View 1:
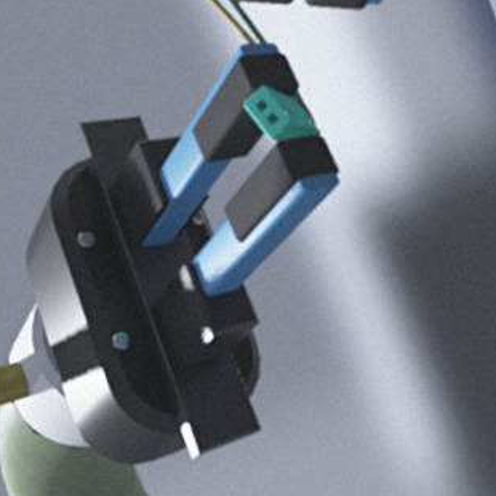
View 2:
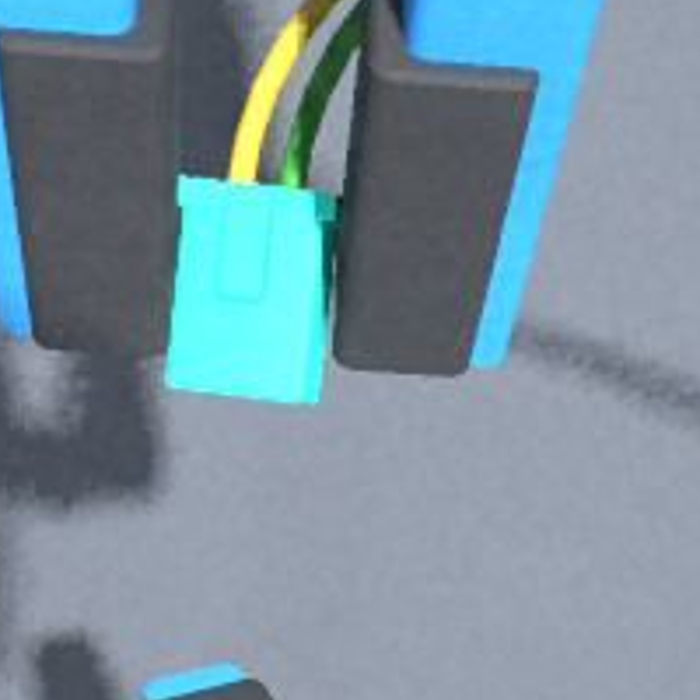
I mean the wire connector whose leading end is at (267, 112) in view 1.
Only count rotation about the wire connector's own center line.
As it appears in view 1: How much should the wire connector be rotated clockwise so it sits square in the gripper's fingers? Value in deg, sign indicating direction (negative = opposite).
+13
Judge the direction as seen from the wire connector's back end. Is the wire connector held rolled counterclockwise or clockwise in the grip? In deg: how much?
Clockwise, 13°
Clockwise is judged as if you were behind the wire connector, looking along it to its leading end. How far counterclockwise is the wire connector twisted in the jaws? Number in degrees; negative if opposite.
-13
